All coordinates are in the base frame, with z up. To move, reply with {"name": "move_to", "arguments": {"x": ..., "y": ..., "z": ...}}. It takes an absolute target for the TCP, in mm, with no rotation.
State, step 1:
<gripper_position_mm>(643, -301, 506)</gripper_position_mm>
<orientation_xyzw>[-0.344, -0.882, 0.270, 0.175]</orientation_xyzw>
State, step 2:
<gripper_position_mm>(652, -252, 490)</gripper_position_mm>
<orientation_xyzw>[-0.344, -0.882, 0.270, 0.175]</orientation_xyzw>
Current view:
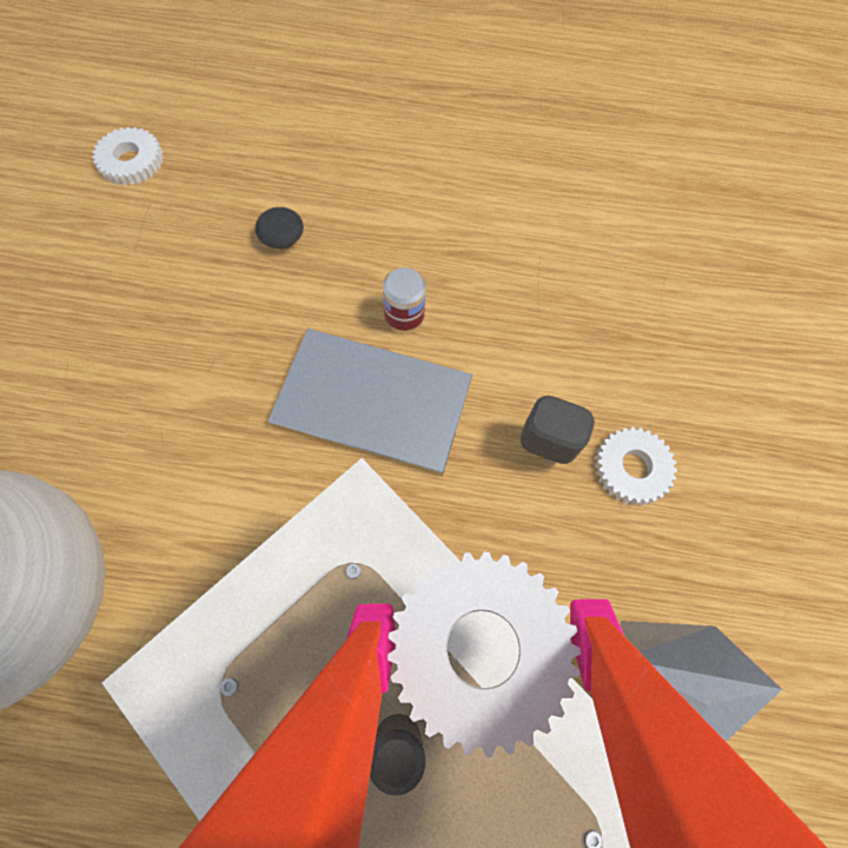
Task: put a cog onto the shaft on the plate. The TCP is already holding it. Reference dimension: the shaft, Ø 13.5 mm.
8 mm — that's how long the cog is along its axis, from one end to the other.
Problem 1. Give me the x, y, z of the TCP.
(652, -252, 490)
